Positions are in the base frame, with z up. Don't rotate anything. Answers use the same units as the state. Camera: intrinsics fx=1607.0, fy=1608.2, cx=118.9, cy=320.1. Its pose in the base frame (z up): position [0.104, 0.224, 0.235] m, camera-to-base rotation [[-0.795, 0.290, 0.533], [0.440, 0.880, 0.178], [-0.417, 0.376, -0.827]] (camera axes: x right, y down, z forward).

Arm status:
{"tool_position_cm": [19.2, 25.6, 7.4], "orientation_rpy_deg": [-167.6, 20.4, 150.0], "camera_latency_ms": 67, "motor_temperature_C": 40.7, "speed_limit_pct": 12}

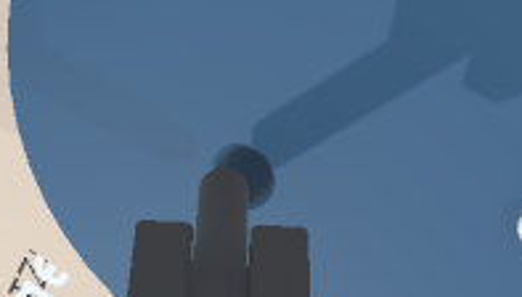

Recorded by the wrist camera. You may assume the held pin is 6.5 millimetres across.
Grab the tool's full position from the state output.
[19.2, 25.6, 7.4]
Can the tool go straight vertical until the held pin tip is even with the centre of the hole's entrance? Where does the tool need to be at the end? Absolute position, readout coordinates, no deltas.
[19.2, 25.6, 6.7]
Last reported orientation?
[-167.6, 20.4, 150.0]
